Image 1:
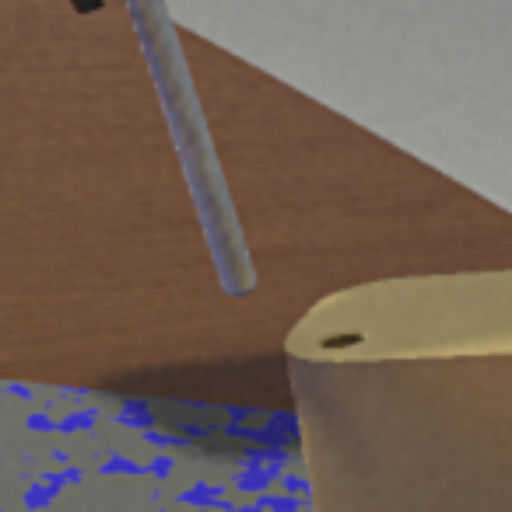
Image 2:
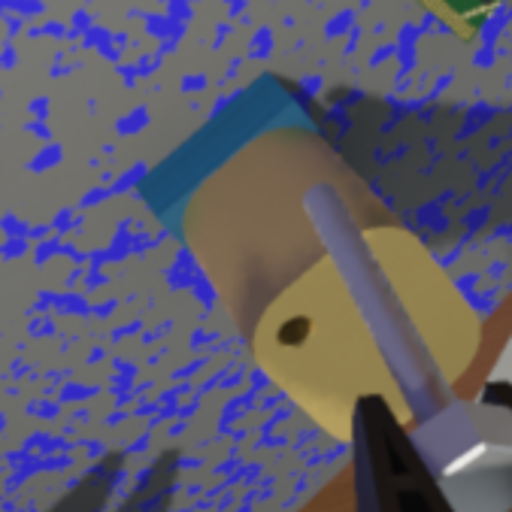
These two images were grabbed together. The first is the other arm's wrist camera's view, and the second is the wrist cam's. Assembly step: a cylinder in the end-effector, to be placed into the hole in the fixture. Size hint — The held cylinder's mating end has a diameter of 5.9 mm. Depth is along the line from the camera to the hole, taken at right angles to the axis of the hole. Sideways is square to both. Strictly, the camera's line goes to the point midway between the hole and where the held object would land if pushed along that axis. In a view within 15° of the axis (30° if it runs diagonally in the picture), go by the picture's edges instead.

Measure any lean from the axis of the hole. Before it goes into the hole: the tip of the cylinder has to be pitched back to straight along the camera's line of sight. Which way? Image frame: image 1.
Toward the lens
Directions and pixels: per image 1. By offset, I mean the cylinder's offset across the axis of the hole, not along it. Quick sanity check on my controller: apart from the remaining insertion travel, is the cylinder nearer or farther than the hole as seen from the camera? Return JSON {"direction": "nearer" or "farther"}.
{"direction": "farther"}
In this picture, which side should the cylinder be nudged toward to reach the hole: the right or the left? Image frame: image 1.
It should be nudged toward the right.
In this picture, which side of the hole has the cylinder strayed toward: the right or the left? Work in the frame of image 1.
It has strayed toward the left.
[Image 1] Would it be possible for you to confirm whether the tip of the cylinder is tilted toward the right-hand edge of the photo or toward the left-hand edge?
It is tilted toward the right-hand edge.
